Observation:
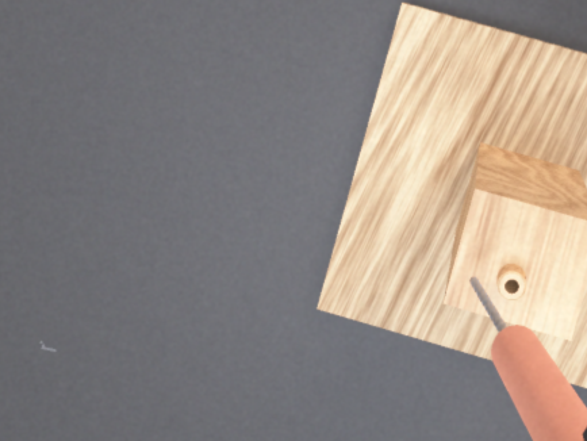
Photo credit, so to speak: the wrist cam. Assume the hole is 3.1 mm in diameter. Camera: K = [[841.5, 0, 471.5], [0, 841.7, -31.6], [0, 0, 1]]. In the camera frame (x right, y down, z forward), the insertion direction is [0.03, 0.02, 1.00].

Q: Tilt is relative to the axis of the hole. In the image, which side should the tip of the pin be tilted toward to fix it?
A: Right
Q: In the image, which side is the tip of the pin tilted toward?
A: Left
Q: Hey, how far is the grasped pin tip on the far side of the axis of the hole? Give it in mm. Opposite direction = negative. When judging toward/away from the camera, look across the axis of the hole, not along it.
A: -1.7
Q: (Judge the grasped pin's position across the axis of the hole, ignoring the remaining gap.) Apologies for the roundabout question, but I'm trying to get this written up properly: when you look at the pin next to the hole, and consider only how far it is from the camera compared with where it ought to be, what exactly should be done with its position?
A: Move it farther from the camera
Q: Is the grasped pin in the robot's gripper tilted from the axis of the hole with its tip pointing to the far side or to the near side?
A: far side
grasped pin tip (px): x=471, y=277
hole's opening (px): x=511, y=286
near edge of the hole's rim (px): x=512, y=279
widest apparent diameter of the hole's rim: 15 px
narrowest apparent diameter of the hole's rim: 15 px
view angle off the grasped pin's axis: 18°
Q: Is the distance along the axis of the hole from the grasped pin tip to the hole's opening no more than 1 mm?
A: yes
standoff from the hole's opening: 0.2 mm
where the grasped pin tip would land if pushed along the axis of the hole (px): x=471, y=276
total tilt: 12°
